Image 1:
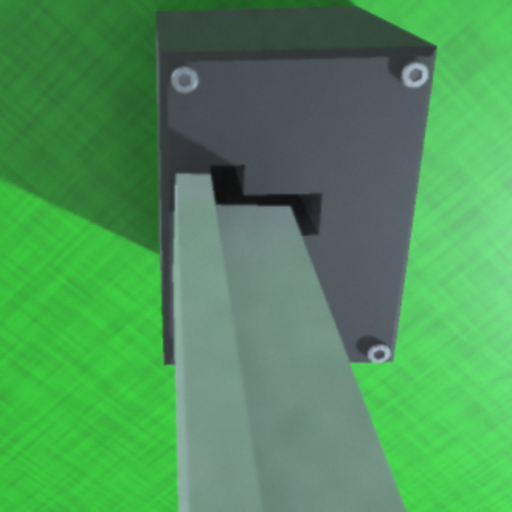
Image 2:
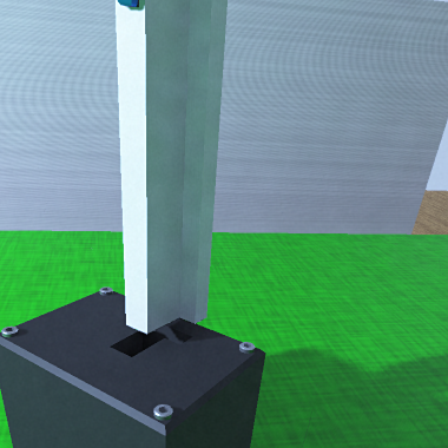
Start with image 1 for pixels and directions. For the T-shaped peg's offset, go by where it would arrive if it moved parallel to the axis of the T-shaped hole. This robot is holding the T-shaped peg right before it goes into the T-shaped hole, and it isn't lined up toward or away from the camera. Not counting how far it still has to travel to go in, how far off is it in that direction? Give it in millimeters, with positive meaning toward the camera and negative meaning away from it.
+2.9 mm
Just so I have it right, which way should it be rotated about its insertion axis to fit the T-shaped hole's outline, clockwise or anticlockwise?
Anticlockwise
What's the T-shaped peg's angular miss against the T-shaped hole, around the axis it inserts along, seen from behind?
2 degrees clockwise
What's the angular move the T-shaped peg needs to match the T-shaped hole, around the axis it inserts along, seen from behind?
2 degrees counterclockwise
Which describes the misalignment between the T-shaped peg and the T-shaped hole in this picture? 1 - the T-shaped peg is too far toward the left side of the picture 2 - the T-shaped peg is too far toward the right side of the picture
1
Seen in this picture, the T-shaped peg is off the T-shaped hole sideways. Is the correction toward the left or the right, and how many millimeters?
Toward the right, 8.2 mm
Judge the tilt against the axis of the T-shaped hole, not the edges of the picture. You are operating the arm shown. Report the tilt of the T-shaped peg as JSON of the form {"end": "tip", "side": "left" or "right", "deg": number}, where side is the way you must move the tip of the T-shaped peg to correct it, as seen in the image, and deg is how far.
{"end": "tip", "side": "left", "deg": 2}
